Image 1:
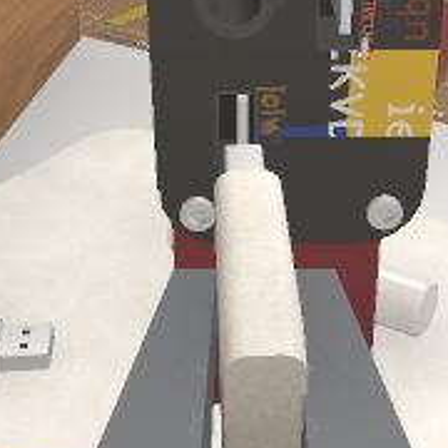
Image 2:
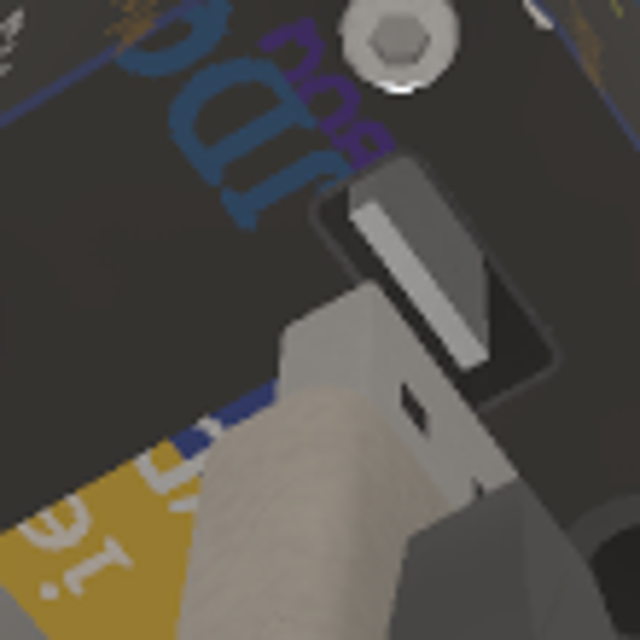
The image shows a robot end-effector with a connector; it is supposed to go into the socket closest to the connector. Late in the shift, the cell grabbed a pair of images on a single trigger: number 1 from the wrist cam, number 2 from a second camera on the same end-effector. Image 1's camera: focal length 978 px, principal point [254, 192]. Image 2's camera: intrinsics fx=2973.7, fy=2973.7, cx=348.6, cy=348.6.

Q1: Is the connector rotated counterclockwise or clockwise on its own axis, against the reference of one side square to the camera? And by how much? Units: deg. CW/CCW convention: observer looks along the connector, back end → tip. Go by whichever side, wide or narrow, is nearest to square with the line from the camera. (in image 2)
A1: counterclockwise, 36°
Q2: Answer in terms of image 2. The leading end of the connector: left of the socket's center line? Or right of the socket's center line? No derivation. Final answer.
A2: left
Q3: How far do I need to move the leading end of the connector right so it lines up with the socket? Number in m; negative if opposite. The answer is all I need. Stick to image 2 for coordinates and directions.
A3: 0.0014
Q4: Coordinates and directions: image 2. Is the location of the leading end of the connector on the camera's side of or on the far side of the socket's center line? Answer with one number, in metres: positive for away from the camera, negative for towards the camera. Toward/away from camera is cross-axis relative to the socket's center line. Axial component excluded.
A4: -0.0005
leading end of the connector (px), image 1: [243, 187]
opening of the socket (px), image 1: [236, 137]
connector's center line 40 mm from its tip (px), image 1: [262, 406]
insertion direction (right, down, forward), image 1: [-0.01, -0.49, 0.87]
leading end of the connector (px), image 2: [407, 408]
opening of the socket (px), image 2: [437, 285]
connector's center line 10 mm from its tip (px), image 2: [400, 545]
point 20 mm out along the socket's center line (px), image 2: [443, 529]
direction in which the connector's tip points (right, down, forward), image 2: [0.05, -0.51, 0.86]
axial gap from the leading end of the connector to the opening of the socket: 0.0116 m
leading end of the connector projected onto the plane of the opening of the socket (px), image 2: [406, 275]
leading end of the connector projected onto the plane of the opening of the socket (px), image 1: [242, 145]
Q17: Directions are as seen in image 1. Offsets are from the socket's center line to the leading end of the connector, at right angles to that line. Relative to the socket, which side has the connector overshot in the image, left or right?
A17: Right
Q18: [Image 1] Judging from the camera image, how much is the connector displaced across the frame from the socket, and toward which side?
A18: 0.9 mm toward the right
